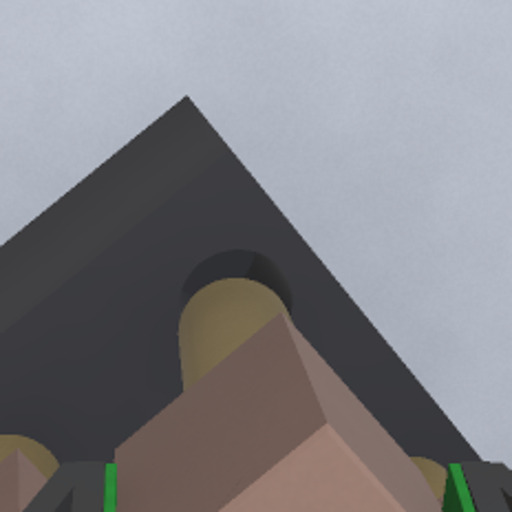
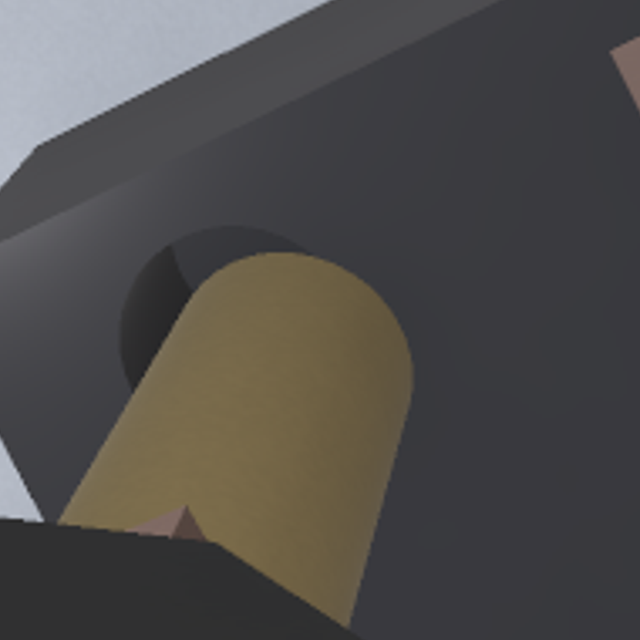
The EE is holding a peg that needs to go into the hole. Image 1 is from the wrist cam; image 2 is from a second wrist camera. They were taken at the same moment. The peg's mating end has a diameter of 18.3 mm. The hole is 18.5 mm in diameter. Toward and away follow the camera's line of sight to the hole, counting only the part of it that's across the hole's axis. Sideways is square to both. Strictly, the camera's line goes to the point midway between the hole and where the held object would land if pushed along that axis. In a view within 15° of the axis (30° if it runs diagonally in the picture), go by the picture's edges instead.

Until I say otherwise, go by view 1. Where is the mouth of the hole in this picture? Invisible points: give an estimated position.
(235, 304)
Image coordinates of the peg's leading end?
(235, 333)
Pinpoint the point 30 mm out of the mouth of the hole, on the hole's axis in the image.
(274, 377)
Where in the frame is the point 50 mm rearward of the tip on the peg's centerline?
(264, 446)
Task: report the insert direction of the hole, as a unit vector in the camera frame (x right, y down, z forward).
[-0.11, -0.24, 0.97]
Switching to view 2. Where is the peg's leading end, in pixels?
(291, 366)
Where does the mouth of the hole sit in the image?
(237, 343)
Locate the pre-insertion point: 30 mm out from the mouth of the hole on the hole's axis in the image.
(190, 501)
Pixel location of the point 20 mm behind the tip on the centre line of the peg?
(238, 491)
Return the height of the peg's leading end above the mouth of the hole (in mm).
1.4 mm
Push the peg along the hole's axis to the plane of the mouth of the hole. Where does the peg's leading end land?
(292, 360)
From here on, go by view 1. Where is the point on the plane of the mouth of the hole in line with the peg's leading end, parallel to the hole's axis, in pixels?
(233, 330)
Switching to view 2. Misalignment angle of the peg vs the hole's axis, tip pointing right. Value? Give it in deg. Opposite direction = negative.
5
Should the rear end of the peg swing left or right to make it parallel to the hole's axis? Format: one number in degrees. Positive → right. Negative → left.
5
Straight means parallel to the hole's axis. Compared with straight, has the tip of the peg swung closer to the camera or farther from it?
closer
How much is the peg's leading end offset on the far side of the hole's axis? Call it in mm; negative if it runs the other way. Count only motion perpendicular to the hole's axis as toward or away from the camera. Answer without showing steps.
0.1
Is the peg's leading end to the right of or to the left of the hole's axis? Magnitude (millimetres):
Right, 4.4 mm
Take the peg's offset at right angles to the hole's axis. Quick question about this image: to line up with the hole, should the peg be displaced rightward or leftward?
It should be displaced leftward.
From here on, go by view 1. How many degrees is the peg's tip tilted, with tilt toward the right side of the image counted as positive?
3°
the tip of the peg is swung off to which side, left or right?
right
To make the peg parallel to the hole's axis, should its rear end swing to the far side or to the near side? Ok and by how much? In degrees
Far side, 7 degrees
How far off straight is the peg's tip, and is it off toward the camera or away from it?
7°, away from the camera
